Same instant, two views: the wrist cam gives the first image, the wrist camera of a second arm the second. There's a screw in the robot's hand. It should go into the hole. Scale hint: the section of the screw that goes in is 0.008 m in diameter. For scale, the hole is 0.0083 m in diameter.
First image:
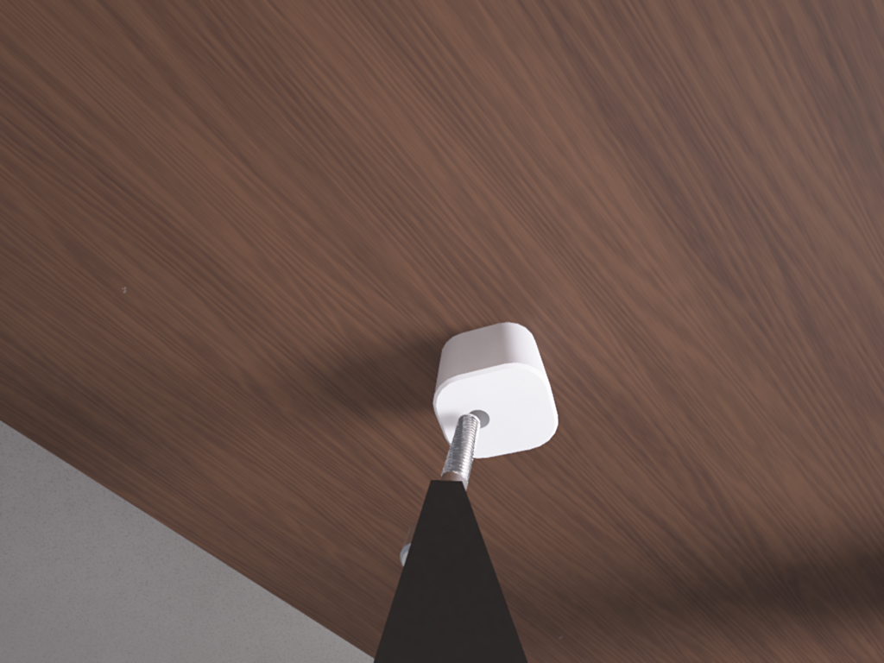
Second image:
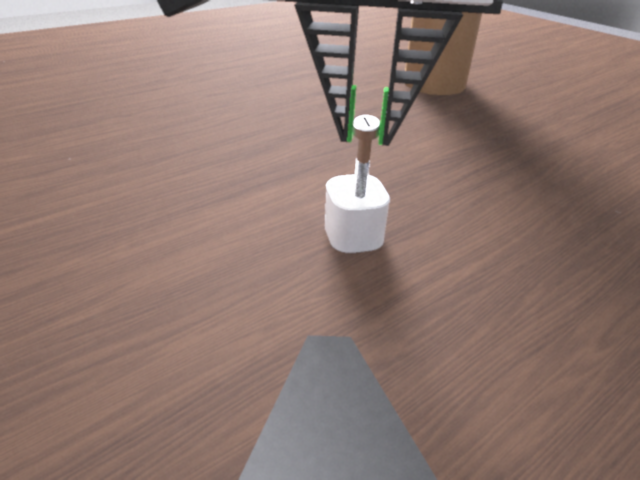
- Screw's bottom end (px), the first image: (469, 422)
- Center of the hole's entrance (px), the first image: (478, 419)
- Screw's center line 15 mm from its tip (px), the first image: (461, 452)
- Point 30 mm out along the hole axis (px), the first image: (479, 486)
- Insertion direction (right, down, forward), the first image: [0.08, -0.42, 0.91]
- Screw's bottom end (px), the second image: (359, 194)
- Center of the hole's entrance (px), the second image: (360, 195)
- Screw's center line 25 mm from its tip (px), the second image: (363, 162)
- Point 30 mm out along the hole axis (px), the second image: (364, 153)
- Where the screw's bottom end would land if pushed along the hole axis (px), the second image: (359, 197)
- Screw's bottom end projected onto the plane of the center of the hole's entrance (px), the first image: (469, 418)
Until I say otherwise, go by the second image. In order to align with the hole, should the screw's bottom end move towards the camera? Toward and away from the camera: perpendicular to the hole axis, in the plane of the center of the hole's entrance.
No
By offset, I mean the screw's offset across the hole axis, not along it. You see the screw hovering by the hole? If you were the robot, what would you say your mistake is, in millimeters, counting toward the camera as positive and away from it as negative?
+3.1 mm
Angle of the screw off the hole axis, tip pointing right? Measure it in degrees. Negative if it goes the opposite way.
0.0
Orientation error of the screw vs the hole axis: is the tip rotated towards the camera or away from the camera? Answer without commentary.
Away
